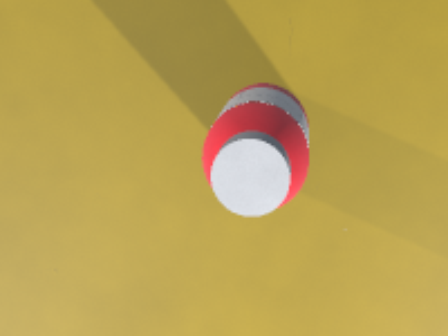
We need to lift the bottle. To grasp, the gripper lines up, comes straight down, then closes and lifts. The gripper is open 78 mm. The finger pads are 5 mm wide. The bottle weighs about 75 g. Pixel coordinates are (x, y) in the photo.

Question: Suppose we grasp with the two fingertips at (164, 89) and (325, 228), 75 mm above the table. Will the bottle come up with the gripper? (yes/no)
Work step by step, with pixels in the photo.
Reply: Way in: clear.
The fingers overlap it by 17 mm from their tips.
Width at the pads: 28 mm
Once gripped, the pads press on it about 15° from head-on.
Weight: about 75 g
Center of mass: (259, 147), 0 mm horizontally from the middle of where it's gripped
The pads can hold that.
Answer: yes
